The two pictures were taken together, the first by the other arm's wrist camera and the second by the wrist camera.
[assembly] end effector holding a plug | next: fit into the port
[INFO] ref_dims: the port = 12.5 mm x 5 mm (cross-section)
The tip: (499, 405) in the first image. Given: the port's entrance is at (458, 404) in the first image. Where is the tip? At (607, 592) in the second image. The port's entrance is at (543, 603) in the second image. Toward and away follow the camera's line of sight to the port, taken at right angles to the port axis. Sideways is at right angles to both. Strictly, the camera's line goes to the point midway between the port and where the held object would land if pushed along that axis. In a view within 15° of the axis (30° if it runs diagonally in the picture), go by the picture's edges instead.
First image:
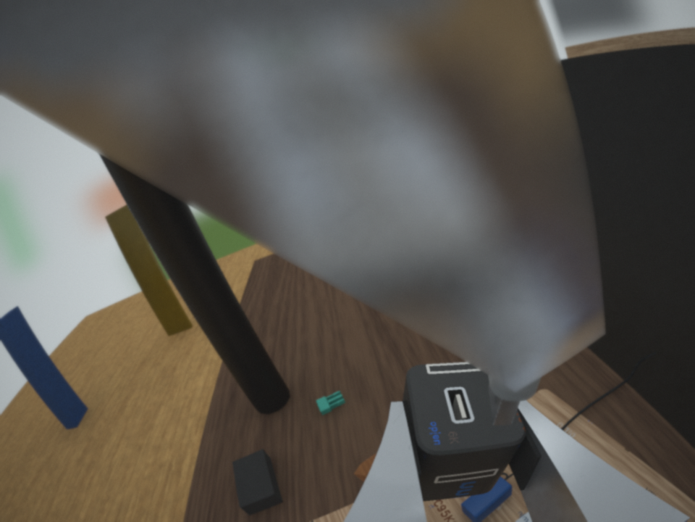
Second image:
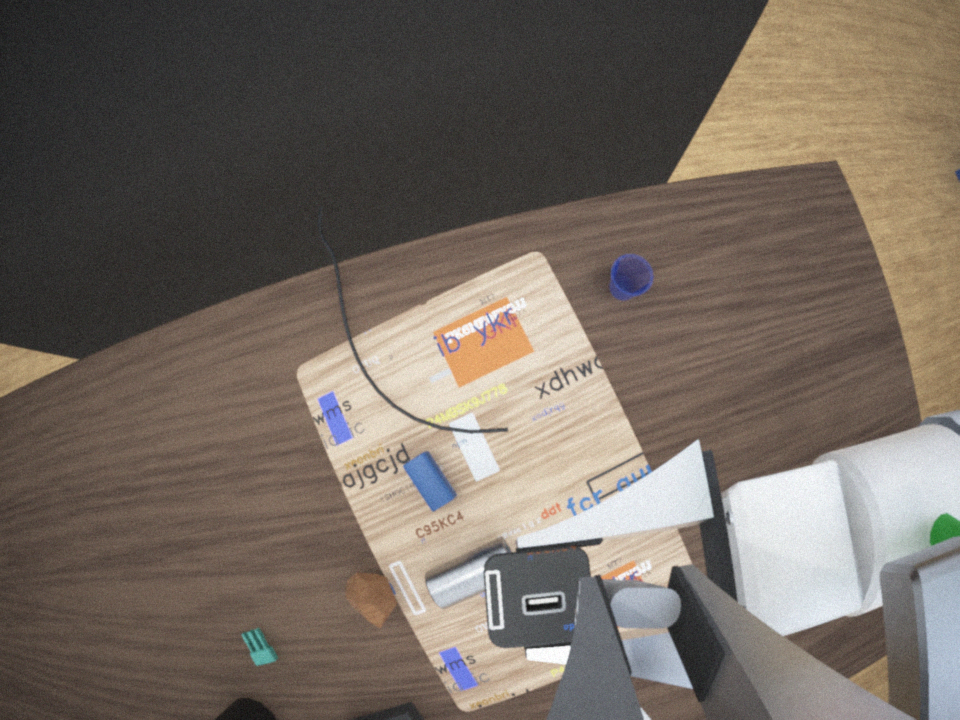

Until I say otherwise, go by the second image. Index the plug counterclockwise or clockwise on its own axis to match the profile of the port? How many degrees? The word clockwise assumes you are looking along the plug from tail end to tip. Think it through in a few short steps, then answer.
Across its tip, its midline runs from (606, 599) to (608, 585)
Matched to the port, that would run from (608, 599) to (607, 585)
So it's rolled about 11° clockwise
=> 11° counterclockwise

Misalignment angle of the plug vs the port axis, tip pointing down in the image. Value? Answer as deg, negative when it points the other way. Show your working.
Tip at (607, 592)
30 mm back along its center line: (636, 604)
If it were straight, that would be at (634, 594)
The difference has a component of 10.5 px down in the image
At about 3.94 px/mm, that's 10.5 / 3.94 = 2.7 mm
Its tail end leans asin(2.7 / 30) = 5° that way, so its tip points up in the image
=> -5

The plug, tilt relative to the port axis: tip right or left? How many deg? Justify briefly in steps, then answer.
Tip at (607, 592)
30 mm back along its center line: (636, 604)
If it were straight, that would be at (634, 594)
The difference has a component of 1.8 px right
At about 3.93 px/mm, that's 1.8 / 3.93 = 0.5 mm
Its tail end leans asin(0.5 / 30) = 1° that way, so its tip points left
=> 1° left

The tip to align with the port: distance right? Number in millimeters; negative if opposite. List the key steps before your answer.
Tip at (607, 592), port at (543, 603)
Gap along the axis ≈ 20.3 mm
Pushed straight in, it lands at (594, 591)
Its miss has a component of 51.3 px right
Scale that way ≈ 2.91 px/mm
Offset = 51.3 / 2.91 = 17.6 mm
=> -17.6

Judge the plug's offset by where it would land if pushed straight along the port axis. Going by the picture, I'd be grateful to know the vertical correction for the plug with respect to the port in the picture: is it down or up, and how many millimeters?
Down, 3.2 mm

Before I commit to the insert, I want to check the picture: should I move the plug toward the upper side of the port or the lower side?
Move it toward the lower side in the picture.

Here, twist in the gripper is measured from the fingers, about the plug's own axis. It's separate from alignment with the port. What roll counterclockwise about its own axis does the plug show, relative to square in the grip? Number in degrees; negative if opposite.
-8
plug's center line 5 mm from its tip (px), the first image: (503, 392)
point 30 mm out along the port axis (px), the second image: (553, 608)
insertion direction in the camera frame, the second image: [0.02, 0.44, 0.90]
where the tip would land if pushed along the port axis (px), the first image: (478, 451)

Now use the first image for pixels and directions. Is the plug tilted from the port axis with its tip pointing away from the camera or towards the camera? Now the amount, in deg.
3° away
